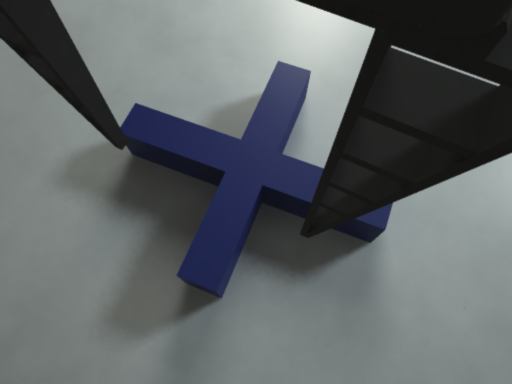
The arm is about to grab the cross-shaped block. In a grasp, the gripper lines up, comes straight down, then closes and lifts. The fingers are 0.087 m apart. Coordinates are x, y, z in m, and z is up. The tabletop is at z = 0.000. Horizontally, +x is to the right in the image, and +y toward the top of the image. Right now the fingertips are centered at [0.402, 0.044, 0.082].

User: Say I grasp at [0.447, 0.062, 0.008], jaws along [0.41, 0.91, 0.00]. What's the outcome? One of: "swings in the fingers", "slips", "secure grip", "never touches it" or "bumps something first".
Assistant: secure grip
